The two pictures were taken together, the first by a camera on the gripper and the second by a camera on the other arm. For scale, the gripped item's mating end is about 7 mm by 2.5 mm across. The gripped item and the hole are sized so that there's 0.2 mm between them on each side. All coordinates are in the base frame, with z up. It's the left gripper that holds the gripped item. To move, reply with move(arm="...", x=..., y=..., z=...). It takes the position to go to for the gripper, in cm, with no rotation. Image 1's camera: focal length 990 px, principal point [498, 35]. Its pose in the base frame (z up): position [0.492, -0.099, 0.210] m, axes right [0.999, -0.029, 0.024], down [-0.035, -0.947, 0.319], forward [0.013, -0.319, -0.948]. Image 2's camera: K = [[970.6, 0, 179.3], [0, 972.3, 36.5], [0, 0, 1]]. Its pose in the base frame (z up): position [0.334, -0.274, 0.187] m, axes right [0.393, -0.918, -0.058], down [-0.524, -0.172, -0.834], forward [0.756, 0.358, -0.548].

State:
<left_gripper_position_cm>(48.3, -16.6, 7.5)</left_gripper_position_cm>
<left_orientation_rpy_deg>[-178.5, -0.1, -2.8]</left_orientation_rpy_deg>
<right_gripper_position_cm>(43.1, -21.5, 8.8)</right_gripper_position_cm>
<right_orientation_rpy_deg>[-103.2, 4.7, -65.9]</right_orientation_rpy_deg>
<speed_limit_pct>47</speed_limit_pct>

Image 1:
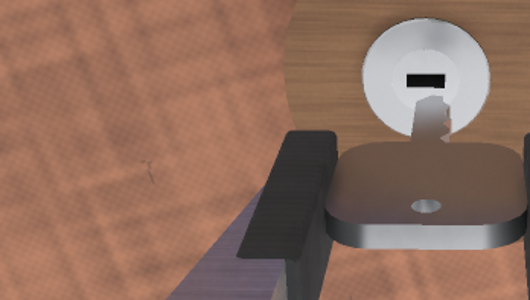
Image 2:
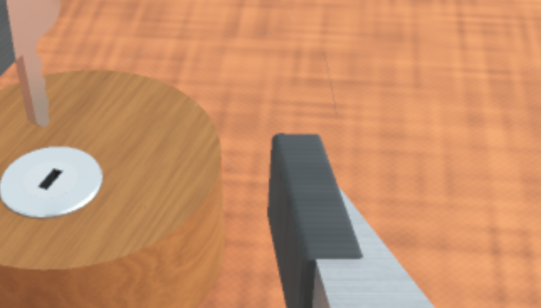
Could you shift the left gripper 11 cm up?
move(arm="left", x=48.3, y=-16.6, z=18.5)

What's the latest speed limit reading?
47%

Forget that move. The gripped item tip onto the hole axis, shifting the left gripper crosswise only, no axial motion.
move(arm="left", x=48.0, y=-16.7, z=7.5)
